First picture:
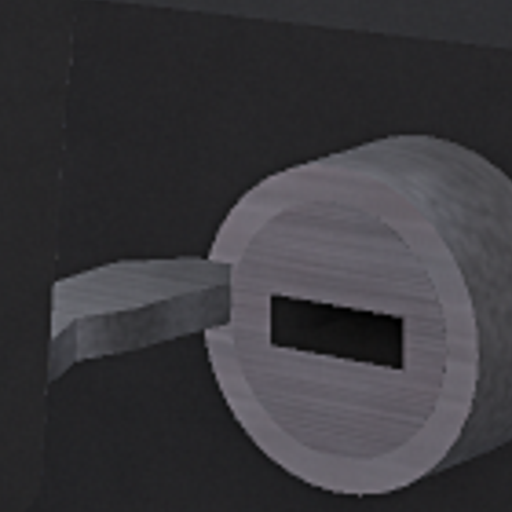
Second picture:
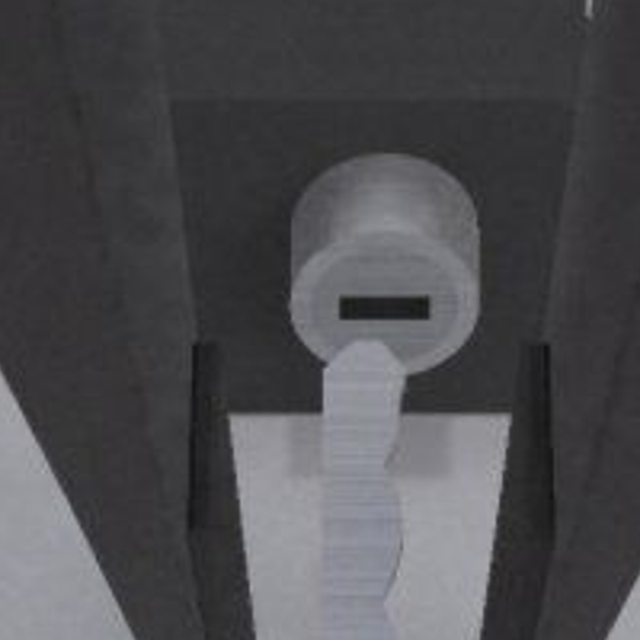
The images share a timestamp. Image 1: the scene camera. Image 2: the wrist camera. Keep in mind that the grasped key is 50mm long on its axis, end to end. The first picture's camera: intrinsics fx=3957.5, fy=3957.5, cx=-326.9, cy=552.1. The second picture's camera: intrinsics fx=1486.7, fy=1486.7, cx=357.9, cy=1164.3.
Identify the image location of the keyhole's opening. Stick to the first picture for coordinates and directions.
(336, 331)

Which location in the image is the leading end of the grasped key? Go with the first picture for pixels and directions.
(213, 280)

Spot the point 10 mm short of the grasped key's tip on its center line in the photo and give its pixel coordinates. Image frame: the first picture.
(85, 324)

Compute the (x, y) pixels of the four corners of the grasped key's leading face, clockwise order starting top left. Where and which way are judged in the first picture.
(194, 257), (231, 264), (231, 304), (195, 297)

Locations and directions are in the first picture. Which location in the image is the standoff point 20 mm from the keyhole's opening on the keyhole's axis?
(88, 421)

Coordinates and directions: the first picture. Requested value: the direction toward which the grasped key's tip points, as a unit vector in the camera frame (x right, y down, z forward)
[0.71, -0.26, 0.66]

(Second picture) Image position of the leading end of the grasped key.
(367, 349)

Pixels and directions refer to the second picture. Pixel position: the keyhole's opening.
(384, 308)

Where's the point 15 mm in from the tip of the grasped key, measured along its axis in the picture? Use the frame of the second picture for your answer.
(367, 499)

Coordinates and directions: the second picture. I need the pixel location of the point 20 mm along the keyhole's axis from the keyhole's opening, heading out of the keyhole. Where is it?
(385, 499)

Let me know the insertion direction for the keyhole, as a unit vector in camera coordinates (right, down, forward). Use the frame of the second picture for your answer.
[0.00, -0.98, 0.21]

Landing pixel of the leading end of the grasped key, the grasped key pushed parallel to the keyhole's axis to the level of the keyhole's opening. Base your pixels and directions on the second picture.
(366, 271)

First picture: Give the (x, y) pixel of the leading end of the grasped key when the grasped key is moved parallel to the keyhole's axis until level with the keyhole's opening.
(310, 247)

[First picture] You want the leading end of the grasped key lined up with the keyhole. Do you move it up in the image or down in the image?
Down

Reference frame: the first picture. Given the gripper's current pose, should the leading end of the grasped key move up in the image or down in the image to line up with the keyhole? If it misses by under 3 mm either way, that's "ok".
Down

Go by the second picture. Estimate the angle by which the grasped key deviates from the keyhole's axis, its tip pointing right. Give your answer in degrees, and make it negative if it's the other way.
0

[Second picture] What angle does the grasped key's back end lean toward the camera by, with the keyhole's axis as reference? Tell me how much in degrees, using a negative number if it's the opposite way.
0
